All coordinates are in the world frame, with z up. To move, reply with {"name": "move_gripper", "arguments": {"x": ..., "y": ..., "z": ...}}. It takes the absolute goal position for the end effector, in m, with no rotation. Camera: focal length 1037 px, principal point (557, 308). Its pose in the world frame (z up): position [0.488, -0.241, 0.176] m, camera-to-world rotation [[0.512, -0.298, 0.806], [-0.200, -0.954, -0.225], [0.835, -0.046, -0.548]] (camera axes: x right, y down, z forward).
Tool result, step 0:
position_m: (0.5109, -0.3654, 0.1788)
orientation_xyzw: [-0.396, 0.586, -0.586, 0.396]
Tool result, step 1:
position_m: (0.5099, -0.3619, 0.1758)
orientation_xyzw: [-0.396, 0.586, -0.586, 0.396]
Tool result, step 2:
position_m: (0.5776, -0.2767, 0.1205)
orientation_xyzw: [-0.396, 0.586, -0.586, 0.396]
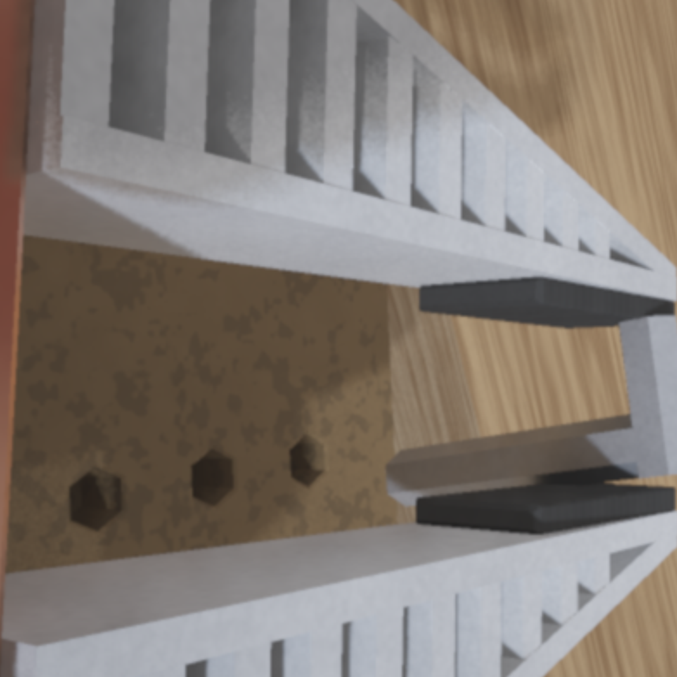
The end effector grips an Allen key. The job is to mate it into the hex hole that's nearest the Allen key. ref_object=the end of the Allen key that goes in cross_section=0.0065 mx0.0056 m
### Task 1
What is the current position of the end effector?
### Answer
(0.5776, -0.2767, 0.1205)

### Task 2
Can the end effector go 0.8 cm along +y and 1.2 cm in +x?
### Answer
{"name": "move_gripper", "arguments": {"x": 0.5896, "y": -0.2687, "z": 0.1205}}

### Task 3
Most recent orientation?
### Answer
[-0.396, 0.586, -0.586, 0.396]

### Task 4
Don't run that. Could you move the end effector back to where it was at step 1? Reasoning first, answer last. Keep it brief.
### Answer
Now at (0.5776, -0.2767, 0.1205)
Move by (-0.0677, -0.0852, 0.0553)
x: 0.5776 - 0.0677 = 0.5099
y: -0.2767 - 0.0852 = -0.3619
z: 0.1205 + 0.0553 = 0.1758
Answer: {"name": "move_gripper", "arguments": {"x": 0.5099, "y": -0.3619, "z": 0.1758}}

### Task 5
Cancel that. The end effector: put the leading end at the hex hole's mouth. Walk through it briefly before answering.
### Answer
Now at (0.5776, -0.2767, 0.1205)
Move by (0.0031, 0.0002, -0.0181)
x: 0.5776 + 0.0031 = 0.5807
y: -0.2767 + 0.0002 = -0.2765
z: 0.1205 - 0.0181 = 0.1024
Answer: {"name": "move_gripper", "arguments": {"x": 0.5807, "y": -0.2765, "z": 0.1024}}
